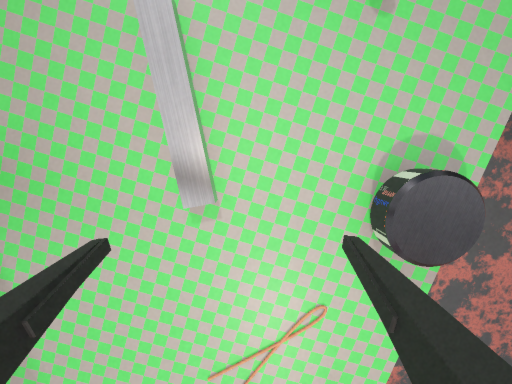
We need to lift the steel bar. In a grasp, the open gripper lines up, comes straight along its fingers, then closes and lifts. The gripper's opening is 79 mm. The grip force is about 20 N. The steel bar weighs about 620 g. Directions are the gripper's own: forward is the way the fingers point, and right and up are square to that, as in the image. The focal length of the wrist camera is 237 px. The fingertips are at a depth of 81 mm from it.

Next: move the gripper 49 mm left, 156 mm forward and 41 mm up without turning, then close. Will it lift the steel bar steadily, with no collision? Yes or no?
Yes

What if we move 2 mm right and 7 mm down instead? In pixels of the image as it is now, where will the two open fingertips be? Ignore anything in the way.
(121, 260) and (345, 257)

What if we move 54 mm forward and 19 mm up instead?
(158, 149) and (312, 148)

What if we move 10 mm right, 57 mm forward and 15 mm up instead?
(180, 155) and (329, 154)

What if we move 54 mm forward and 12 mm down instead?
(168, 203) and (307, 202)

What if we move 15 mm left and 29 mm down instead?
(89, 305) and (292, 303)

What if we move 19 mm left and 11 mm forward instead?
(75, 227) and (282, 224)
